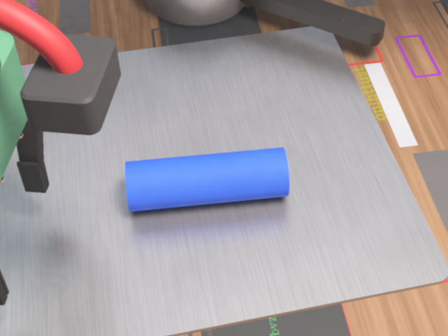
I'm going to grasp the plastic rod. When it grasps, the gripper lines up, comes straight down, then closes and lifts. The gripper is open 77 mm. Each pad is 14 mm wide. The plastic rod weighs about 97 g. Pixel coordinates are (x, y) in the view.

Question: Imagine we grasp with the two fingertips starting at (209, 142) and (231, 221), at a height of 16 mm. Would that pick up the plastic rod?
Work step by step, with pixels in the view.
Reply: Way in: clear.
The fingers overlap it by 19 mm from their tips.
Width at the pads: 36 mm
Once gripped, the pads press on it about 5° from head-on.
Weight: about 97 g
Center of mass: (207, 179), 9 mm horizontally from the middle of where it's gripped
The pads can hold that.
Answer: Yes
